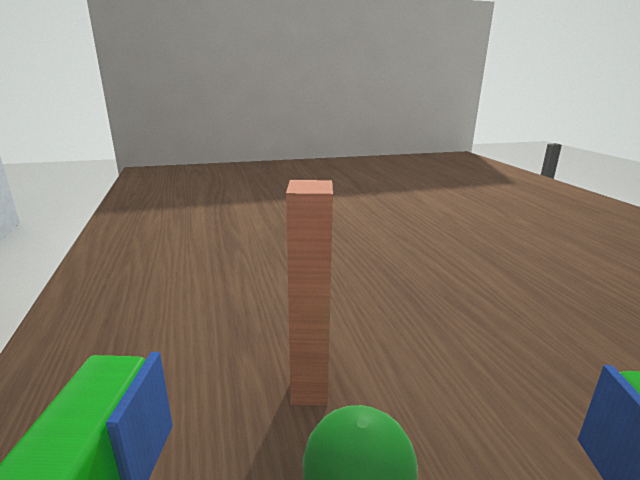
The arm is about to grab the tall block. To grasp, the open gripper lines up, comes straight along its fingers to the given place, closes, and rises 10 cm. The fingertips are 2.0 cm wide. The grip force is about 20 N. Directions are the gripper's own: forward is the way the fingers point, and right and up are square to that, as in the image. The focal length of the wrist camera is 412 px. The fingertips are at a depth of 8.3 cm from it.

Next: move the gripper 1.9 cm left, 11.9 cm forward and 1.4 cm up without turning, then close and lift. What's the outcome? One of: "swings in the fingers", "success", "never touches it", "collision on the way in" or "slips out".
success

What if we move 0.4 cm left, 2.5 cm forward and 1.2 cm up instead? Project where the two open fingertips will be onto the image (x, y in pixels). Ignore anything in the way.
[182, 280] and [525, 289]
